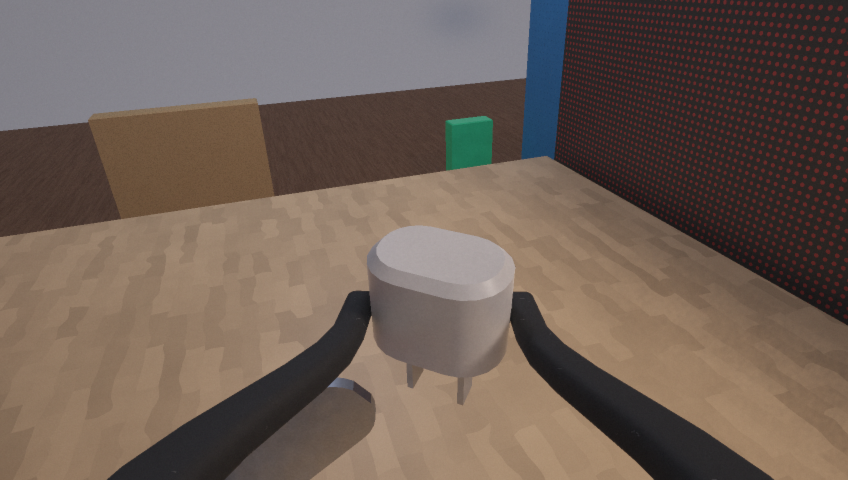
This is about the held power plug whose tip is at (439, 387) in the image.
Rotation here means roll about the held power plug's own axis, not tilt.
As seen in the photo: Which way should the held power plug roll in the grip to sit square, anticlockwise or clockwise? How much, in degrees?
22° anticlockwise

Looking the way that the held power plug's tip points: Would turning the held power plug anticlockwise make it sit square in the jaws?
Yes

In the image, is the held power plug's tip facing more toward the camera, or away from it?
Away
